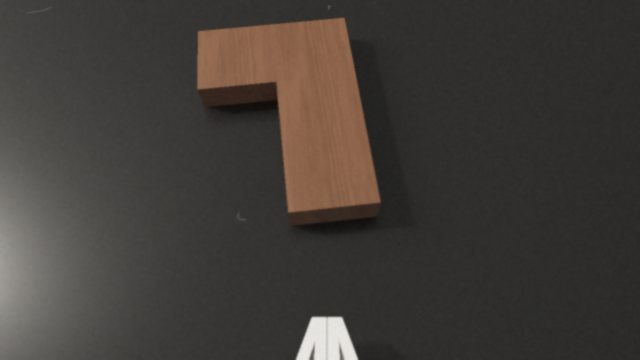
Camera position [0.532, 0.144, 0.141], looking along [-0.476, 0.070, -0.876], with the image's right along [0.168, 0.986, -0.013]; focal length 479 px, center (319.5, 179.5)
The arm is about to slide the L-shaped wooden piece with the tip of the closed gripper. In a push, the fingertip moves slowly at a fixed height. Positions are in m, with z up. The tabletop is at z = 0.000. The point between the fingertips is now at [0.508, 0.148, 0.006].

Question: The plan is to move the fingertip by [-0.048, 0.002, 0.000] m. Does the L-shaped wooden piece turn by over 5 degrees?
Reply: No

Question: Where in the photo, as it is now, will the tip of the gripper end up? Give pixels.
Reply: [305, 187]
